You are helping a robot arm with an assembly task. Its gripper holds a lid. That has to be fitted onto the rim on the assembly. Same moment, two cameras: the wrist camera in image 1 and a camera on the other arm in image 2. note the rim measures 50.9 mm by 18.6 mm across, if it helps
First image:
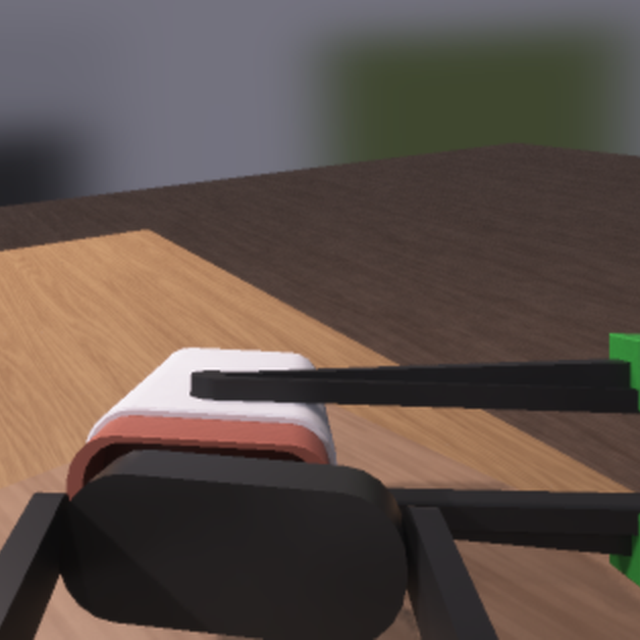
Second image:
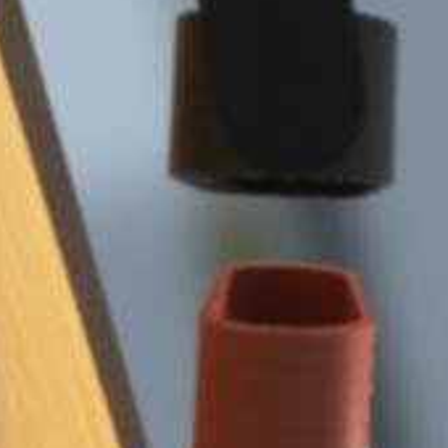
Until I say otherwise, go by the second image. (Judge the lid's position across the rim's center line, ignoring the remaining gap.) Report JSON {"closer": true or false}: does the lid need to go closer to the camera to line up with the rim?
{"closer": false}
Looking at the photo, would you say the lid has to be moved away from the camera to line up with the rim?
Yes
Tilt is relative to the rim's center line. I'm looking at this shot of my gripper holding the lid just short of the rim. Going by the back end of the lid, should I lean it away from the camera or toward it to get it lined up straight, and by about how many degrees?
Toward the camera, 6.0°
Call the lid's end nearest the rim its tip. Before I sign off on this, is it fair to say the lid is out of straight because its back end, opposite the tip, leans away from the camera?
Yes
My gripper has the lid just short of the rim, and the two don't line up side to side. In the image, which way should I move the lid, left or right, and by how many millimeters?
Right, 1.2 mm
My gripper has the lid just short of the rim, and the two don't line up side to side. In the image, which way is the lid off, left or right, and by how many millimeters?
Left, 1.2 mm
